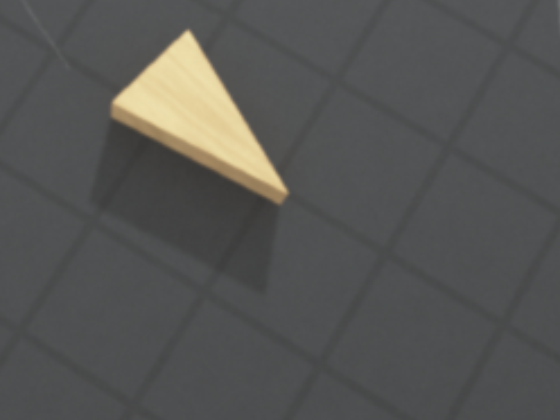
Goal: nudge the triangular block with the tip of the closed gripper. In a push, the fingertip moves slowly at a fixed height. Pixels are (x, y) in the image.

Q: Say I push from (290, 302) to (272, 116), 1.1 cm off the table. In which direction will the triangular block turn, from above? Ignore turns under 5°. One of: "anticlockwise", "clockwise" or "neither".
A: anticlockwise
